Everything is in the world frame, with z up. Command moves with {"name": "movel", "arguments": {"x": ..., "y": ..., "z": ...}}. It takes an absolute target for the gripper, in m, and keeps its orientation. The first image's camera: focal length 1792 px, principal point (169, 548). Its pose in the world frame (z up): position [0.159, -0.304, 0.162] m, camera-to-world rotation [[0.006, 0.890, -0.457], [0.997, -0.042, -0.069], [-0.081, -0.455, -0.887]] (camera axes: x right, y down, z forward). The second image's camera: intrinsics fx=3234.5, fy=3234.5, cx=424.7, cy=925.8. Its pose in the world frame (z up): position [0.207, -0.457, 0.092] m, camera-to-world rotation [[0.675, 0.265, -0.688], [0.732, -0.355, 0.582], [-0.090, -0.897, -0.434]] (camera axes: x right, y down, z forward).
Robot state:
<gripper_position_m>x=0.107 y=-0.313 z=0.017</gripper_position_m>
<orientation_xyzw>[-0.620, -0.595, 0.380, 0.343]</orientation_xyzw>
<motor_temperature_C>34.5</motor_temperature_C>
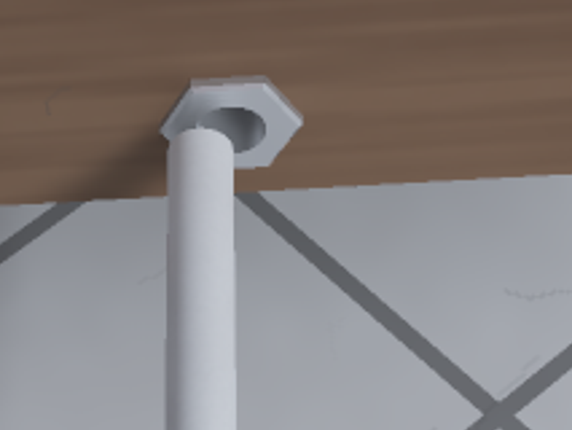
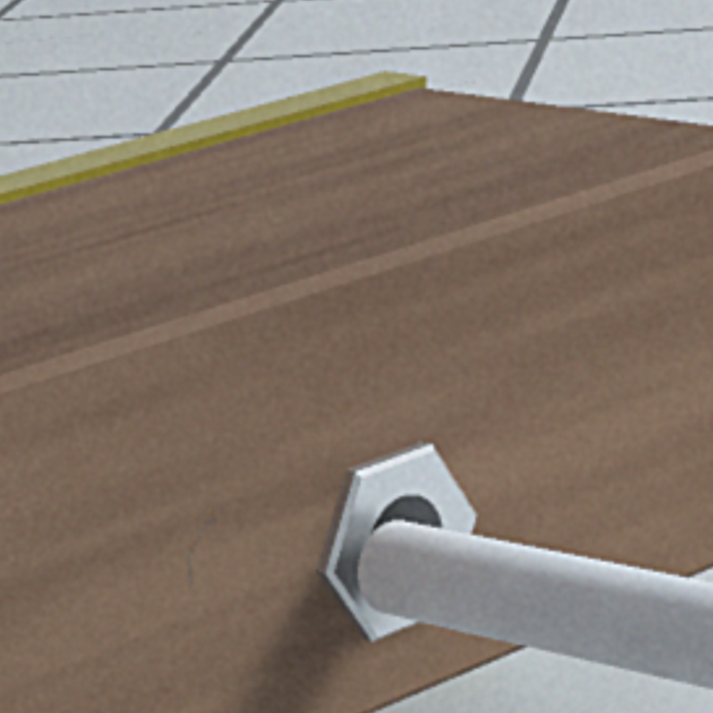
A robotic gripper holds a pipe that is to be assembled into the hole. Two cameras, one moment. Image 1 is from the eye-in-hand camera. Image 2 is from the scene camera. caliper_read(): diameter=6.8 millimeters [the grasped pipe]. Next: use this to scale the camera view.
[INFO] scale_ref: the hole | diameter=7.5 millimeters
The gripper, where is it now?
x=0.107 y=-0.313 z=0.017
